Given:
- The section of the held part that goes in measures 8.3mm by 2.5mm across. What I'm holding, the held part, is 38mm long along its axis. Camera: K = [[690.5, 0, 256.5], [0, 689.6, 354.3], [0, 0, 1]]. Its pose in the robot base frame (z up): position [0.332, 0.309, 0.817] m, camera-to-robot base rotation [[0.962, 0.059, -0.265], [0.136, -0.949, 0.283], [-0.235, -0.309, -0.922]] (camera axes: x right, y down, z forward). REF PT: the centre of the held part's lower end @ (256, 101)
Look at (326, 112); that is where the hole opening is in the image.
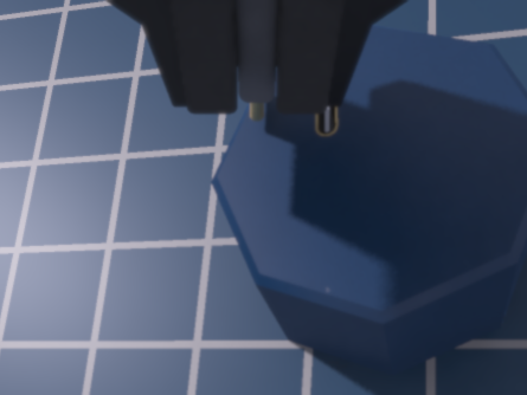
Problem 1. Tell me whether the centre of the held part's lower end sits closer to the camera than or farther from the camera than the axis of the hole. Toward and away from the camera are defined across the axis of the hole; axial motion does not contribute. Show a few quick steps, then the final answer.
Tip at (256, 101), hole at (326, 112)
Gap along the axis ≈ 2.2 mm
Pushed straight in, it lands at (259, 109)
Its miss has a component of 24.9 px farther from the camera
Scale that way ≈ 4.57 px/mm
Offset = 24.9 / 4.57 = 5.4 mm
So: farther

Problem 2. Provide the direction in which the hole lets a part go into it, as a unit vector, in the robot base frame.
[0.00, 0.00, -1.00]

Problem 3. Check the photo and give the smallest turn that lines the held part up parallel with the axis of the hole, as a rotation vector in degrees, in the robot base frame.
[-2, -14, 0]

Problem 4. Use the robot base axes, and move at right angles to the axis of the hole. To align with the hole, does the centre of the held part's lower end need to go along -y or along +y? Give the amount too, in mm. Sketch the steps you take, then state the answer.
Move right ≈ 11.1 mm, along [0.94, 0.35, 0.00]
Move farther from the camera ≈ -5.4 mm, along [-0.35, 0.94, 0.00]
y: 11.1 × 0.35 + -5.4 × 0.94 = -1.2 mm
So: 1.2 mm -y

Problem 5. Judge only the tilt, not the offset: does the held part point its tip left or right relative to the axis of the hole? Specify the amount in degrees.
12° left

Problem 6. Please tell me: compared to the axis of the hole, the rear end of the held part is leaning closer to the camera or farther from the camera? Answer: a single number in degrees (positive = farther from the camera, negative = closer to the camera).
-7

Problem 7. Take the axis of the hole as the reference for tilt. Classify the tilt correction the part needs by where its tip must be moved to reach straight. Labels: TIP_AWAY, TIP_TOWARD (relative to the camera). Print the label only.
TIP_TOWARD

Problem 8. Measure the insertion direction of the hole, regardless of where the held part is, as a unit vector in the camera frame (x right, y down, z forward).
[0.23, 0.31, 0.92]

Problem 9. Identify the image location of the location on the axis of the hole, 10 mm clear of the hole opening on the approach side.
(317, 73)

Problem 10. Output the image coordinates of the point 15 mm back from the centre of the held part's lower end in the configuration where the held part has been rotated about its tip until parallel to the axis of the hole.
(234, 40)
